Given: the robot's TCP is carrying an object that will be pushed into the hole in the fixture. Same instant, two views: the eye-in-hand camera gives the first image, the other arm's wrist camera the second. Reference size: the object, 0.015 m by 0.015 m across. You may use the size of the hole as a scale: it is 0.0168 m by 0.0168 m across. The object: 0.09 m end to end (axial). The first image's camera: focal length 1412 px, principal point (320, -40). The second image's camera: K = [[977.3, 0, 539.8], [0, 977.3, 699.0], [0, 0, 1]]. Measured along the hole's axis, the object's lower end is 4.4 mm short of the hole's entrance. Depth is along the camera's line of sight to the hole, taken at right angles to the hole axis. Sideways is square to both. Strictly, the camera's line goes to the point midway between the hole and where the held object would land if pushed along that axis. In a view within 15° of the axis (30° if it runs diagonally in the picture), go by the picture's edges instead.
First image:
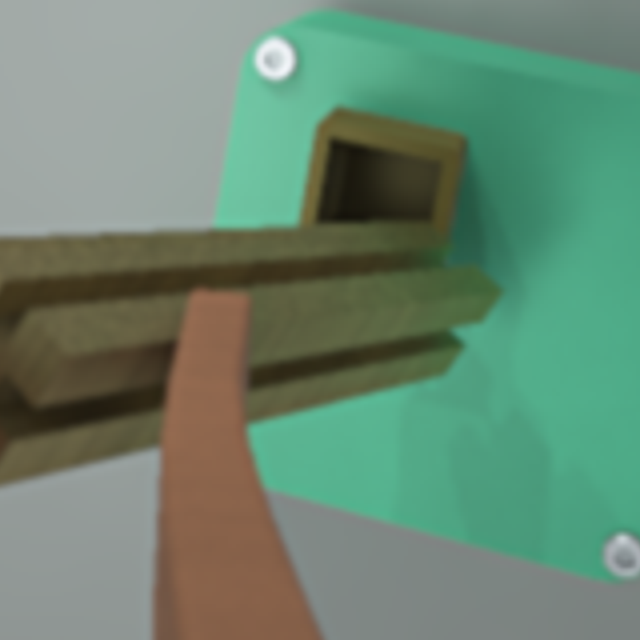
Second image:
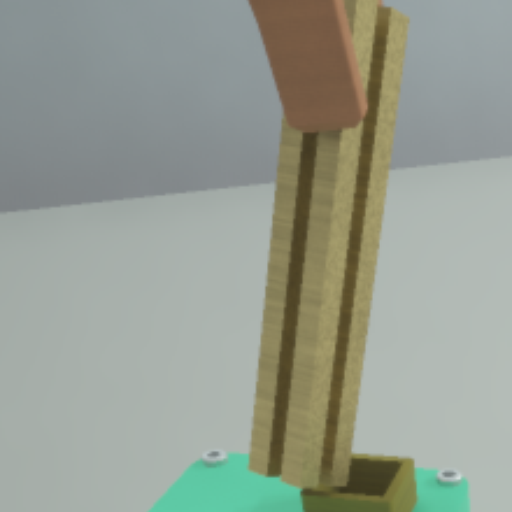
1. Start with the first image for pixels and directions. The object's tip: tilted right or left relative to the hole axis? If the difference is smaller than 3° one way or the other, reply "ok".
Right
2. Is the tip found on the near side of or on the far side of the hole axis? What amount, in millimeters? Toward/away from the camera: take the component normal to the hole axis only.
Far side, 5.9 mm
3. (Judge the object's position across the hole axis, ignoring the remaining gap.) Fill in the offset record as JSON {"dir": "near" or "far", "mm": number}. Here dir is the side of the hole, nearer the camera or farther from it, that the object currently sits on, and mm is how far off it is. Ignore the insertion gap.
{"dir": "far", "mm": 5.9}
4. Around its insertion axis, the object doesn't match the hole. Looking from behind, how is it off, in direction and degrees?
Clockwise by 22.9°
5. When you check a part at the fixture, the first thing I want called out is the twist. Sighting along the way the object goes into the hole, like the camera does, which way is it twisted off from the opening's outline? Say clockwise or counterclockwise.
clockwise
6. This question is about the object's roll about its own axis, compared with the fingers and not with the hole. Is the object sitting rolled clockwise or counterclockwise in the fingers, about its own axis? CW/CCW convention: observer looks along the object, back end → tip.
Clockwise
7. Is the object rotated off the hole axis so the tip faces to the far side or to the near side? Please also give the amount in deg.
Far side, 1.9°
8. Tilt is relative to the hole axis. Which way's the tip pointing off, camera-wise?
Away from the camera.
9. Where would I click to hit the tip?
(435, 297)
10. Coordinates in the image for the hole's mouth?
(375, 205)
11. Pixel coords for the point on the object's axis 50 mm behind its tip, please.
(234, 325)
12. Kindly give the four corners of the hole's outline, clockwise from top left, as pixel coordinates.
(329, 136), (443, 161), (422, 274), (309, 247)
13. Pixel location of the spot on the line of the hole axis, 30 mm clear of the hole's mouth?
(333, 264)
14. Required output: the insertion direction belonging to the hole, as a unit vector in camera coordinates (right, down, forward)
[0.21, -0.08, 0.97]
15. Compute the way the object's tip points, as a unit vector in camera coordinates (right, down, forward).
[0.51, 0.14, 0.85]
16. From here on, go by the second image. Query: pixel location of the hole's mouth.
(358, 475)
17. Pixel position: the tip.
(298, 478)
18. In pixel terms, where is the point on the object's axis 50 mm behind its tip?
(326, 231)
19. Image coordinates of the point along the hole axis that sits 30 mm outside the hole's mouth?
(341, 345)
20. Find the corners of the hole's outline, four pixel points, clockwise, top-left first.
(335, 456), (403, 461), (383, 496), (311, 490)
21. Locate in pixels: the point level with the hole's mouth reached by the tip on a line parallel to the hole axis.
(301, 496)
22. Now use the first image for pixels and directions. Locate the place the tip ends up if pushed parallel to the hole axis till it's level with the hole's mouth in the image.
(439, 288)
